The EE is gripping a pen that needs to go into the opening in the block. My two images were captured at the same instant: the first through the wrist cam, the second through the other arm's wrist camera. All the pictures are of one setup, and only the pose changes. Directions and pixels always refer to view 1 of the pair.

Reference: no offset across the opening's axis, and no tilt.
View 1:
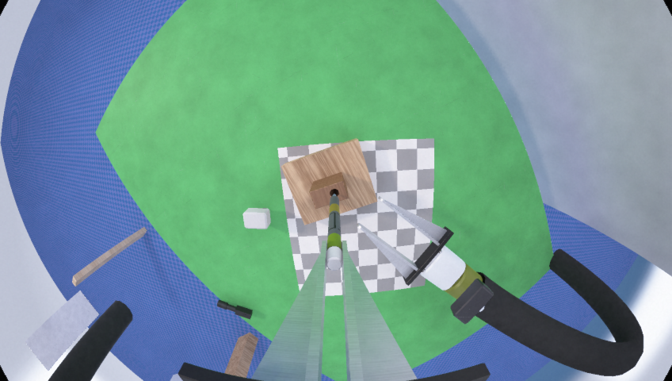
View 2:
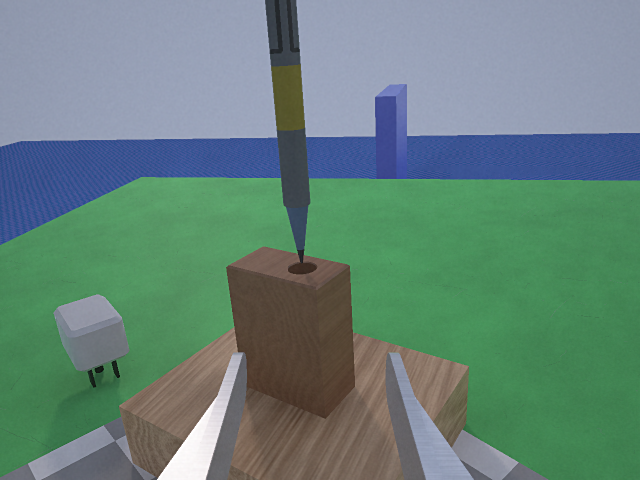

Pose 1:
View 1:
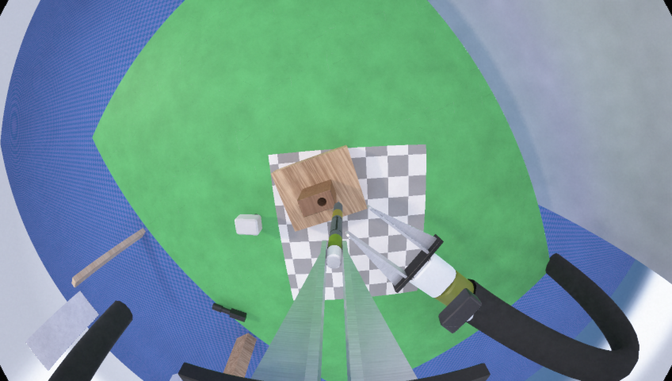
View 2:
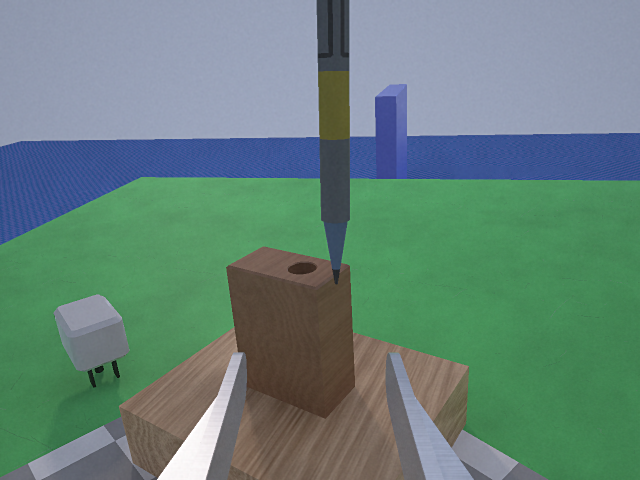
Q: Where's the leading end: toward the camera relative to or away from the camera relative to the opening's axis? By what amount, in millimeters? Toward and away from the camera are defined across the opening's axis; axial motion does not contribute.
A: 1.8 mm toward
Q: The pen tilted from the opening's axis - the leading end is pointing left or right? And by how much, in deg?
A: 2° right
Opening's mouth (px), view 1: (321, 202)

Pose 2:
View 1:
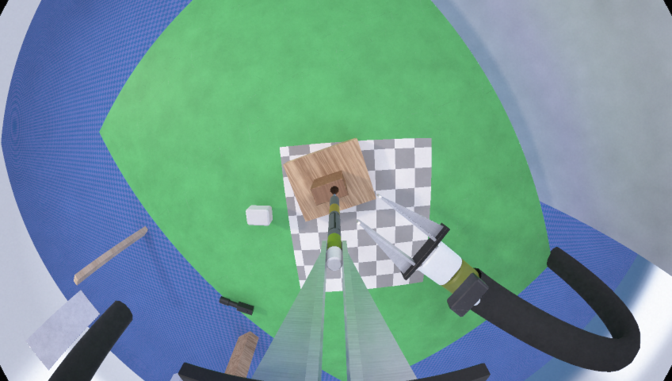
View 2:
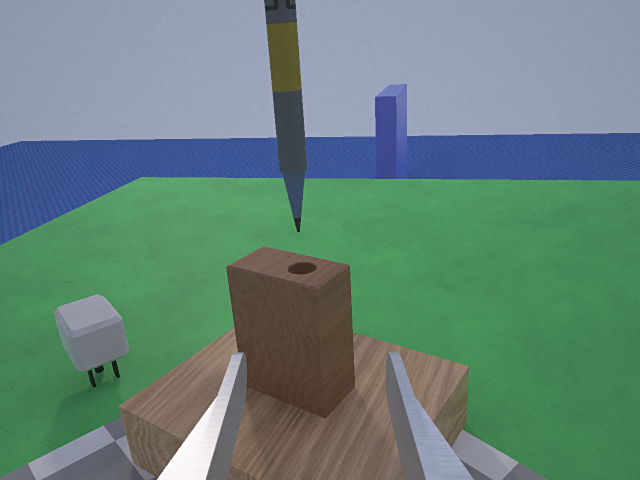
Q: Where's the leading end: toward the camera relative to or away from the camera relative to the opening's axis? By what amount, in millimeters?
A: 0.3 mm away
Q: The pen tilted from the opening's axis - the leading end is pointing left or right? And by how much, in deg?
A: 0°
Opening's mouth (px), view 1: (334, 190)

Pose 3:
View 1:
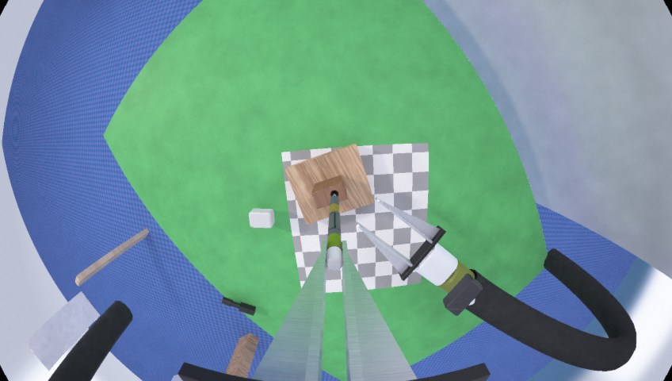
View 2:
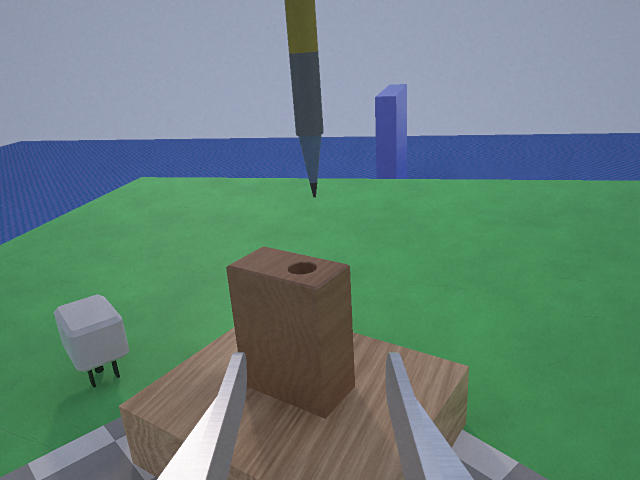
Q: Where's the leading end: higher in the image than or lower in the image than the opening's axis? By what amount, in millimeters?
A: 8.0 mm higher
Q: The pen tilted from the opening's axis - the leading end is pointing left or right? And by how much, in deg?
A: 0°
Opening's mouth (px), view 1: (334, 194)

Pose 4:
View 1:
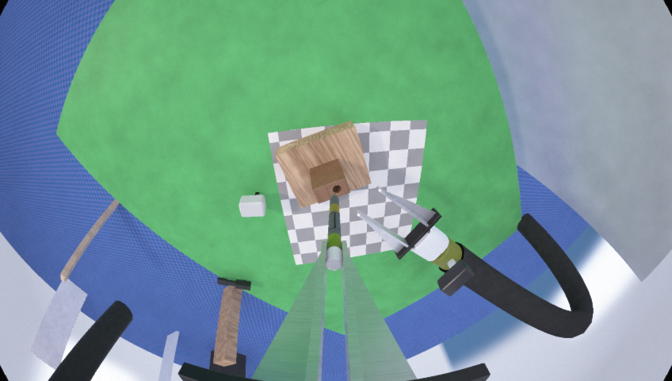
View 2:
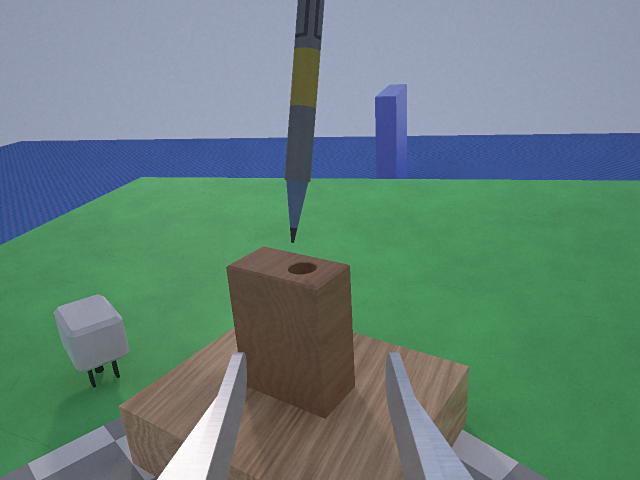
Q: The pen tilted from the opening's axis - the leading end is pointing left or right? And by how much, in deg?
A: 4° right
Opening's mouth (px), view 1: (337, 189)
